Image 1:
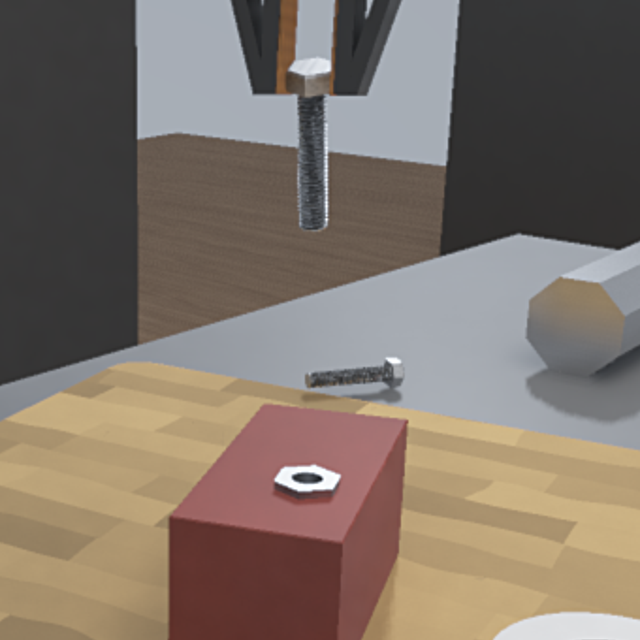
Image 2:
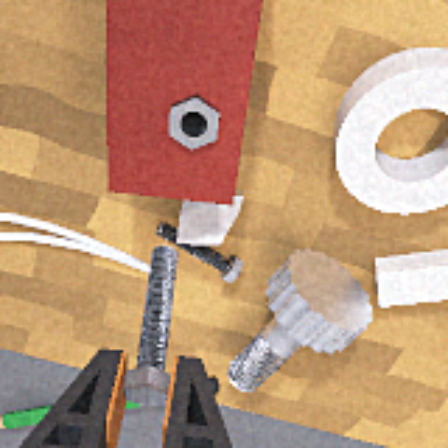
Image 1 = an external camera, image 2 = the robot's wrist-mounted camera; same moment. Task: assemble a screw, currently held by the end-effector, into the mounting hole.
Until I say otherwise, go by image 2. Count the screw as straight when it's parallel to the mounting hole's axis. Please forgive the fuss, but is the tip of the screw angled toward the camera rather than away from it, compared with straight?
Yes
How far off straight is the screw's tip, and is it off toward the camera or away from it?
15°, toward the camera
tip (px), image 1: (313, 226)
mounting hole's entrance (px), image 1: (307, 478)
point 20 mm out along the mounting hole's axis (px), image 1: (311, 395)
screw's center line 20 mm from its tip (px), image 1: (312, 138)
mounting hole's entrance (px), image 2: (193, 124)
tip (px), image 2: (165, 252)
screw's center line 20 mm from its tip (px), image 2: (155, 331)
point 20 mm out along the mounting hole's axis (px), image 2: (187, 164)
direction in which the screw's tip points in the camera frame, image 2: [0.10, -0.90, 0.43]
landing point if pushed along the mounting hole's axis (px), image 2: (188, 119)
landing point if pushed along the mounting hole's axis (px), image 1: (302, 475)
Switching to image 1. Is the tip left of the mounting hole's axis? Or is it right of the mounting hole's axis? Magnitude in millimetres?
1.1 mm left
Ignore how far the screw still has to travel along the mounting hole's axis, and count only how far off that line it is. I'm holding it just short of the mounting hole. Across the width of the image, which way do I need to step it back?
To the right.
